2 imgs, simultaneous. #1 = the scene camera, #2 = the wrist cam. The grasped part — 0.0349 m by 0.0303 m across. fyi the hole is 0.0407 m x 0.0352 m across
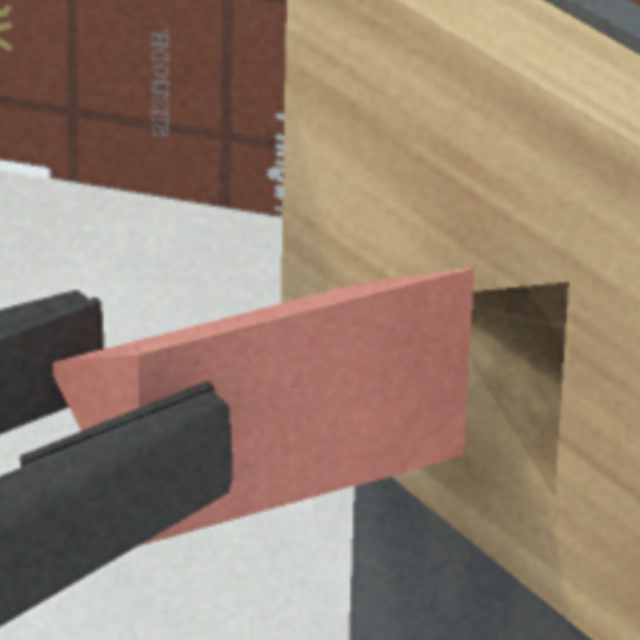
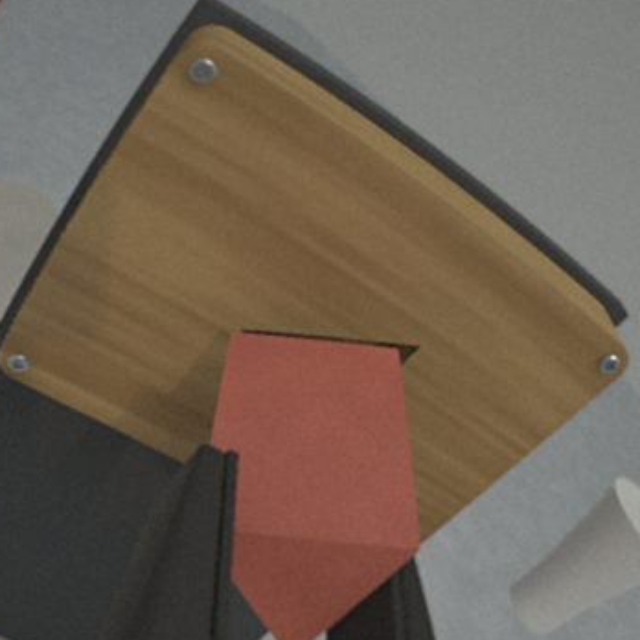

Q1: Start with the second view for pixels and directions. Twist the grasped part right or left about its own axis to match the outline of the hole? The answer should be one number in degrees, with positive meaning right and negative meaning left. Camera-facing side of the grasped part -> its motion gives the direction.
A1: +1
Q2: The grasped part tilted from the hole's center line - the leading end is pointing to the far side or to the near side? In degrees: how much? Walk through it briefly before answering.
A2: If it were straight, the grasped part would be seen about 35° from end-on
It's seen about 33° from end-on
Its tail end leans 35 - 33 = 2° to the near side, so its leading end points to the far side
Answer: far side, 2°
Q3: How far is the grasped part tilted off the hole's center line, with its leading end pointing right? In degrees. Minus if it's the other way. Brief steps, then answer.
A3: Leading end at (310, 379)
50 mm back along its center line: (303, 539)
If it were straight, that would be at (313, 548)
The difference has a component of 9.4 px left
At about 5.86 px/mm, that's 9.4 / 5.86 = 1.6 mm
Its tail end leans asin(1.6 / 50) = 2° that way, so its leading end points right
Answer: +2
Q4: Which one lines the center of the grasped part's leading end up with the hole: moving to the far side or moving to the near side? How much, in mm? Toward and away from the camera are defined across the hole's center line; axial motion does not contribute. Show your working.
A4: The second view: leading end at (310, 379), hole at (325, 379)
The first view: leading end at (433, 334), hole at (516, 358)
Let g be the gap along the axis, d the offset away from the second view's camera, and s the offset to the right in the second view
s ≈ -3.3 mm
In the second view it looks 0.0 mm out along the axis: 0.58 g + 0.82 d + 0.01 s = 0.0
In the first view it looks 11.2 mm out along the axis: 0.84 g - 0.01 d - 0.54 s = 11.2
Solving: g = 11.1 mm, d = -7.8 mm
Answer: far side, 7.8 mm
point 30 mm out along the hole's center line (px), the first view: (363, 407)
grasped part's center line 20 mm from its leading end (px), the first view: (327, 362)
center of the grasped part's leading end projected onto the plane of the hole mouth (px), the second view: (309, 351)
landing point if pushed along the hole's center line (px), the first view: (489, 317)
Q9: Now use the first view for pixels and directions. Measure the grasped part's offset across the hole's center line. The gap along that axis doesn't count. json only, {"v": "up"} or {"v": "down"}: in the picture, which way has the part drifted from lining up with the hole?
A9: {"v": "up"}
